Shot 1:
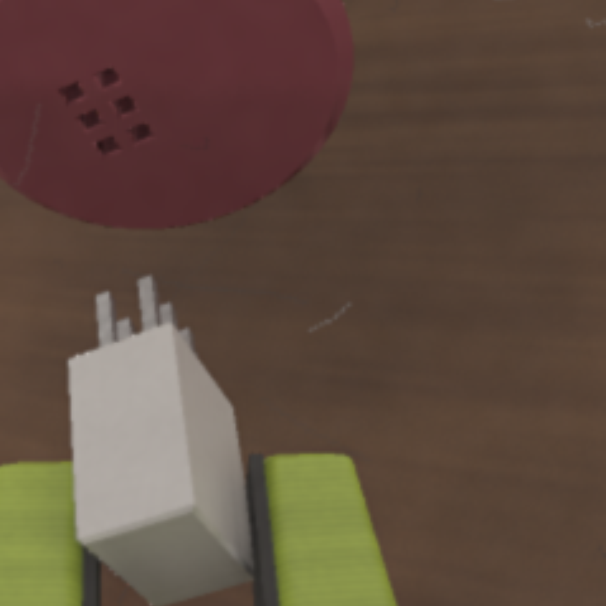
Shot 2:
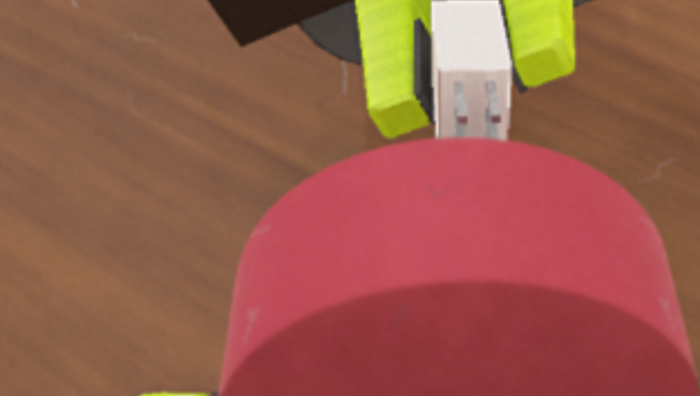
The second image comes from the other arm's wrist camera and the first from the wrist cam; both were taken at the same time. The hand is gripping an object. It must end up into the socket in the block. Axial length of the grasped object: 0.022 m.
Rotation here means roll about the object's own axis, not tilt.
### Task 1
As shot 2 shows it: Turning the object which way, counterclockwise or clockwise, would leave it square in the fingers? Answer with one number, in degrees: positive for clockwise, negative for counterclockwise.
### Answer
-24.7
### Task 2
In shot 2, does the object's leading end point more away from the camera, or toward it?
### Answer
Toward
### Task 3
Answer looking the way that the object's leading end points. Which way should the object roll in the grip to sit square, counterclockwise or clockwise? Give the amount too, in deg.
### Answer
Clockwise, 24.7 degrees
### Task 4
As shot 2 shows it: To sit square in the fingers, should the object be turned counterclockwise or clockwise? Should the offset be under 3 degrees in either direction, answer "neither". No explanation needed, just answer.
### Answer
Counterclockwise
